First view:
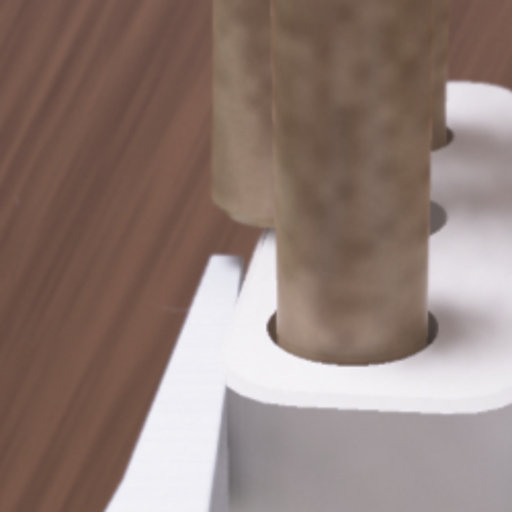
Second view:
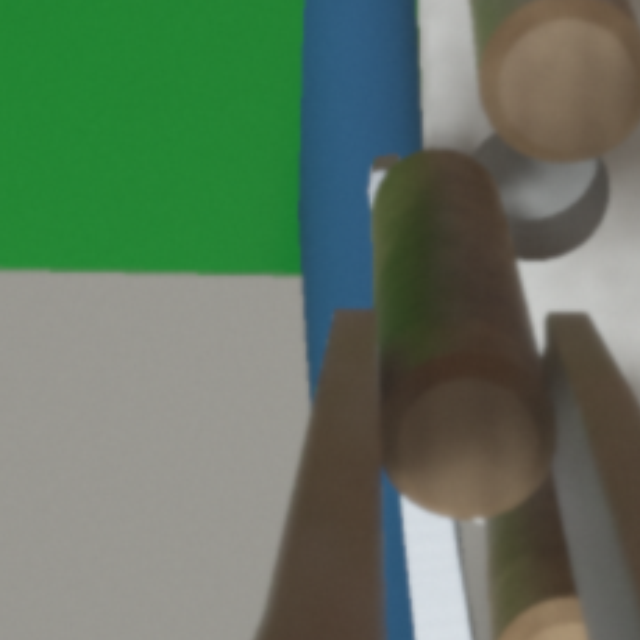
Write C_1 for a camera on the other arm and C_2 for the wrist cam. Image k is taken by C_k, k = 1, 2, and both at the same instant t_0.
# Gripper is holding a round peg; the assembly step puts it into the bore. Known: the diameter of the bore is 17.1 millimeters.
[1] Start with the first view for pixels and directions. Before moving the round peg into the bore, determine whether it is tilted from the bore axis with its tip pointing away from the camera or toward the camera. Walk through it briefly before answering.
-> Tip at (276, 211)
10 mm back along its center line: (277, 128)
If it were straight, that would be at (274, 130)
The difference has a component of 1.6 px away from the camera
At about 2.89 px/mm, that's 1.6 / 2.89 = 0.6 mm
Its back end leans asin(0.6 / 10) = 3° that way, so its tip points toward the camera
So: Toward
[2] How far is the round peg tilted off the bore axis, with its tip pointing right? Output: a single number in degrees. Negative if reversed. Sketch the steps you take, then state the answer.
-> Tip at (276, 211)
10 mm back along its center line: (277, 128)
If it were straight, that would be at (274, 130)
The difference has a component of 2.9 px right
At about 8.77 px/mm, that's 2.9 / 8.77 = 0.3 mm
Its back end leans asin(0.3 / 10) = 2° that way, so its tip points left
So: -2
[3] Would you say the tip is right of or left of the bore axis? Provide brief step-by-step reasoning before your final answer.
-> Tip at (276, 211), bore at (373, 216)
Gap along the axis ≈ 0.7 mm
Pushed straight in, it lands at (276, 216)
Its miss has a component of 97.5 px left
Scale that way ≈ 8.59 px/mm
Offset = 97.5 / 8.59 = 11.4 mm
So: Left
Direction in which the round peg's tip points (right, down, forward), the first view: [-0.02, 0.95, 0.31]
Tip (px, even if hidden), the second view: (436, 207)
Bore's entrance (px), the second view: (535, 192)
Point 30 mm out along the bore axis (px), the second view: (551, 288)
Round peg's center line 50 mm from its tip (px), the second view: (456, 357)
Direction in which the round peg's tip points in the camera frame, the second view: [0.00, -0.27, 0.96]
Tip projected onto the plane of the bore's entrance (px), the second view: (436, 205)
